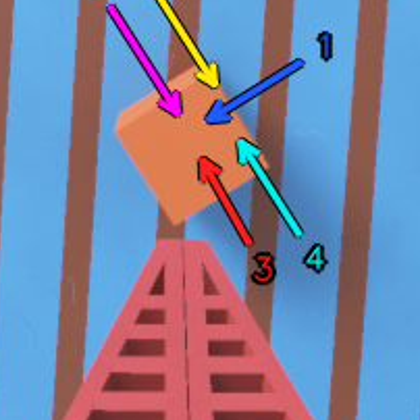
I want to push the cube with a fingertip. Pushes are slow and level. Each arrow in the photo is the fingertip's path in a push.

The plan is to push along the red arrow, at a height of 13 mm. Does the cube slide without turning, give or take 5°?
Yes
